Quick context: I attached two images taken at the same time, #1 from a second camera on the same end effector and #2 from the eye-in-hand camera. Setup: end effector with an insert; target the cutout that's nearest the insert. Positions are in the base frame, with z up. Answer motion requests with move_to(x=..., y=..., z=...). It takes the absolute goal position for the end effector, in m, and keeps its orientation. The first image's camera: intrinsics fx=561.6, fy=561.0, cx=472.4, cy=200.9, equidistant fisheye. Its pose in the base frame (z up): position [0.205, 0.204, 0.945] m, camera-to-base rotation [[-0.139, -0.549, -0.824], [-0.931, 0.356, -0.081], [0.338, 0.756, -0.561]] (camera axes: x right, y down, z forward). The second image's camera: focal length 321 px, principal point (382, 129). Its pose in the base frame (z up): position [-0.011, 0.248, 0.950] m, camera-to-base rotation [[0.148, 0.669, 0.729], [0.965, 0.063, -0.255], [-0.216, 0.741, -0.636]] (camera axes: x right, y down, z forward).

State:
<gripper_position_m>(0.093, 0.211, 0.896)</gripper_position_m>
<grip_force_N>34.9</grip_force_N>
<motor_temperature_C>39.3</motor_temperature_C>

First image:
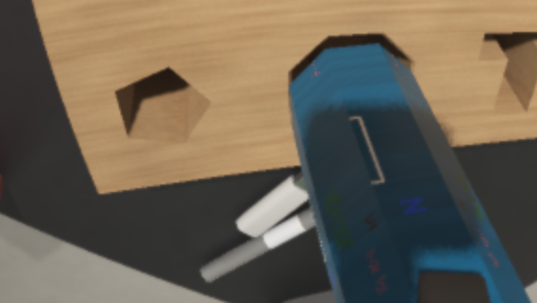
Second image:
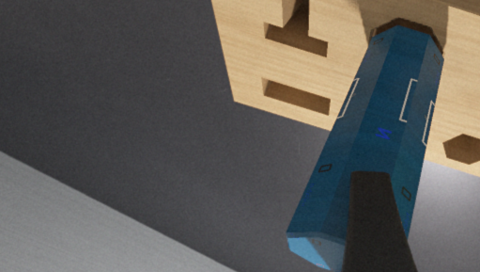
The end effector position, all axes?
(0.093, 0.211, 0.896)
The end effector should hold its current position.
move_to(x=0.093, y=0.211, z=0.896)
